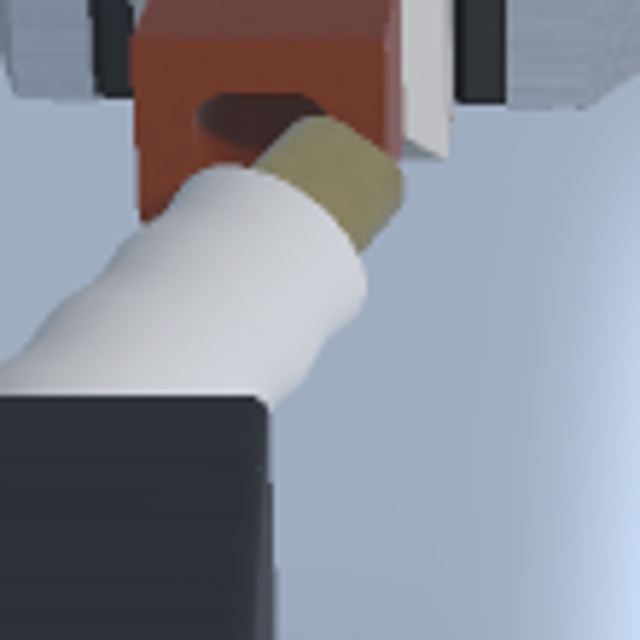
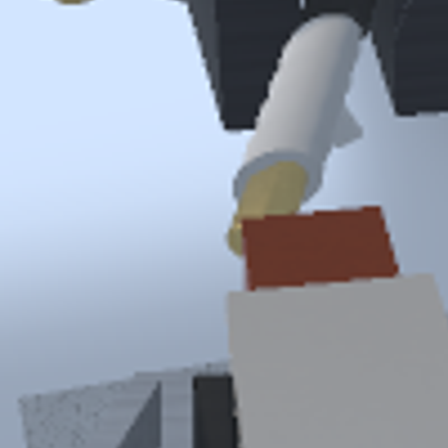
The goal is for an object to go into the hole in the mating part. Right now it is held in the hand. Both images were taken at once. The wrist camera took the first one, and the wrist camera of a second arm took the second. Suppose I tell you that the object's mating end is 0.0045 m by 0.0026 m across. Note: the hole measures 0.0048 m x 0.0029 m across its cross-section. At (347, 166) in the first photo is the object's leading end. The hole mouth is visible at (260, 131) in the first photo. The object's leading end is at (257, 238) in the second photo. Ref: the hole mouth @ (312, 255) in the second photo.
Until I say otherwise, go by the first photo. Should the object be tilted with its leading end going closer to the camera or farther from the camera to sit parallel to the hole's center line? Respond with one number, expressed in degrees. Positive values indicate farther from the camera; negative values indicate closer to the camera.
+5
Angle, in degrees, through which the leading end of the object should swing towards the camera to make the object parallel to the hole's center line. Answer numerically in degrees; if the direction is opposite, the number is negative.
-5
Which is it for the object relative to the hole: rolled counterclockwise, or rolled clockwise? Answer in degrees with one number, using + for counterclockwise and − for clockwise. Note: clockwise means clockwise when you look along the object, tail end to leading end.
-31
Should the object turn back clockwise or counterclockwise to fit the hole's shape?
counterclockwise
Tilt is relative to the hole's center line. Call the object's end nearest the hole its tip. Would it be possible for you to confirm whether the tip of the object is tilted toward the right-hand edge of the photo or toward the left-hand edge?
It is tilted toward the right-hand edge.
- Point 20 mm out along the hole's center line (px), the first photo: (175, 410)
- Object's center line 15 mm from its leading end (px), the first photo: (156, 373)
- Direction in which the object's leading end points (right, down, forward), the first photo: [0.28, -0.28, 0.92]
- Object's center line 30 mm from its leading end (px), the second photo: (330, 25)
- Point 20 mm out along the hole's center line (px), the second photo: (280, 95)
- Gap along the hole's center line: 2.6 mm
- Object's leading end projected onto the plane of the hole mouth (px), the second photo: (261, 262)
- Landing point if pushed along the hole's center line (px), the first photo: (354, 136)
